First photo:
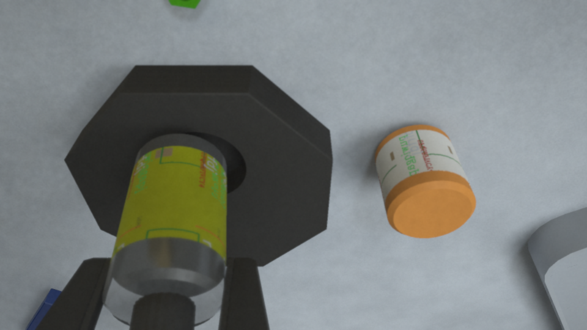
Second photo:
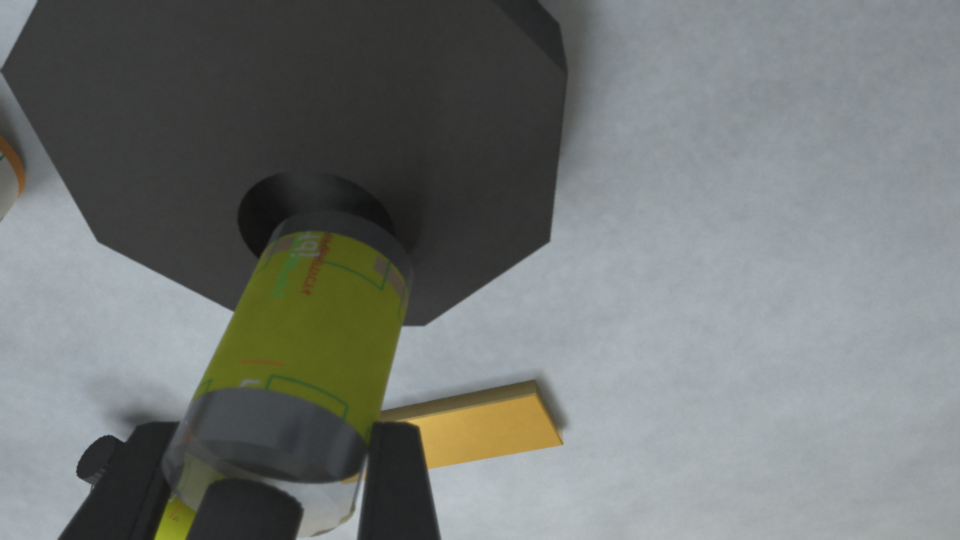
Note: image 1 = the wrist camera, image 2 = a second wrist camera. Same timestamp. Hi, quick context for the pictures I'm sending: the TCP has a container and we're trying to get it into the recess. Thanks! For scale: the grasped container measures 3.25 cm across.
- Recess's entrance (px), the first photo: (201, 167)
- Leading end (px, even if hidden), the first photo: (182, 164)
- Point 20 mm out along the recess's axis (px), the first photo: (192, 206)
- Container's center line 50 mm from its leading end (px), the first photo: (168, 283)
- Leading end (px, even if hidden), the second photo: (344, 259)
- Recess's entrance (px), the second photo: (317, 232)
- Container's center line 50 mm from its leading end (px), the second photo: (270, 461)
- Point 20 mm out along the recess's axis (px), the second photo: (300, 299)
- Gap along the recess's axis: 3.6 mm
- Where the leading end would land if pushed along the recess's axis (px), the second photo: (346, 248)
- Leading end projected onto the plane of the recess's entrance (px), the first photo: (184, 157)

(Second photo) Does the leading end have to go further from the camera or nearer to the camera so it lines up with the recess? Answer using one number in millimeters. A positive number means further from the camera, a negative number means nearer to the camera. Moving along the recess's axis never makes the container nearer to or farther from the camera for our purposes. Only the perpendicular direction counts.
-2.8

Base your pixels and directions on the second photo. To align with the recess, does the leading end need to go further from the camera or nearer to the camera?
Nearer

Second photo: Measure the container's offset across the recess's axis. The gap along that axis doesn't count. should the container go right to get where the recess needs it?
no

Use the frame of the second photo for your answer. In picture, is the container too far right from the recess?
Yes

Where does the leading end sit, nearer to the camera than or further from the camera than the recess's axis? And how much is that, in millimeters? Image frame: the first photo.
Nearer, 2.6 mm
